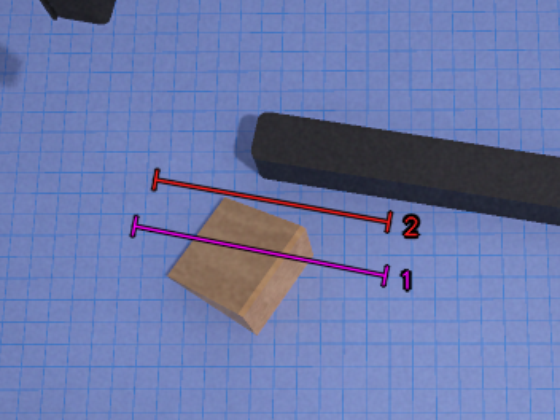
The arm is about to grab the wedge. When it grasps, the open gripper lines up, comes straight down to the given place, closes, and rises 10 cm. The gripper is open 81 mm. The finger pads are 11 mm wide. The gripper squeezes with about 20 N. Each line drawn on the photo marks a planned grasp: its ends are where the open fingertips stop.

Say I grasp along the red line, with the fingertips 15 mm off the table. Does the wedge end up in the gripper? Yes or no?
No
